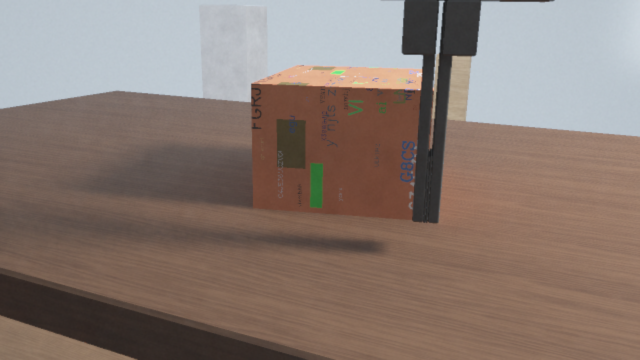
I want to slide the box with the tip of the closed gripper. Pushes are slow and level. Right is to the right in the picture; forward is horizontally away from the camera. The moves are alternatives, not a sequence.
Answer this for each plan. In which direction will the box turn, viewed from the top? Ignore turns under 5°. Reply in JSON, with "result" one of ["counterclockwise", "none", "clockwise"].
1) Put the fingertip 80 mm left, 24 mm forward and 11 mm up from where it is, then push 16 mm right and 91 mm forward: {"result": "clockwise"}
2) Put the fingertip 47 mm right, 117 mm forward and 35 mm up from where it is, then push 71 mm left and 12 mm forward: {"result": "none"}
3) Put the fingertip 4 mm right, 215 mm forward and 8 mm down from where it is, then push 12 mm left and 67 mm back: {"result": "clockwise"}
